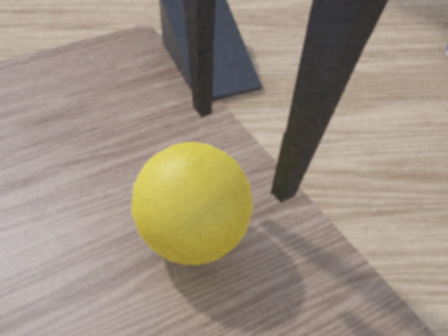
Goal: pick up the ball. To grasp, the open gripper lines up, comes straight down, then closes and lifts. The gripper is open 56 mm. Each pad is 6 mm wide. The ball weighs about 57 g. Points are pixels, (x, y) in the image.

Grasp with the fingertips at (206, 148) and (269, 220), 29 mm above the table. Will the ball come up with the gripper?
No.
